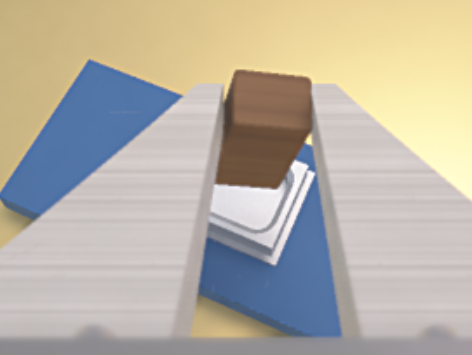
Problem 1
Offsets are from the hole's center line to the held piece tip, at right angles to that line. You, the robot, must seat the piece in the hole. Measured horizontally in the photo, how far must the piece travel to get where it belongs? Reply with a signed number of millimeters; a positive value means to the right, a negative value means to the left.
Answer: -1.5 mm
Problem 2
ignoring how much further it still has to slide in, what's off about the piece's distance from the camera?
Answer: it's too close
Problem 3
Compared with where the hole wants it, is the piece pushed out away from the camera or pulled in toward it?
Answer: Pulled in
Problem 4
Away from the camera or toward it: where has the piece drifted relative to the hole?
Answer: Toward it
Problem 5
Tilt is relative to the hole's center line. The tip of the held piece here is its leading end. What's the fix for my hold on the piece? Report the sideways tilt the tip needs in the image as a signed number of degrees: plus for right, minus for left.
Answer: 11.7°
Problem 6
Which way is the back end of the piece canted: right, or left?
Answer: It's canted right.
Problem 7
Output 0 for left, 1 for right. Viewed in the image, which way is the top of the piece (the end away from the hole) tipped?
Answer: 1
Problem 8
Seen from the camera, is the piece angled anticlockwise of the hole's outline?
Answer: Yes
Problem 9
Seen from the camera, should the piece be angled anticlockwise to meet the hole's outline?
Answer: No
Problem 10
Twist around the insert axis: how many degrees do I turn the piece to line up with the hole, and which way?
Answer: 23.4°, clockwise
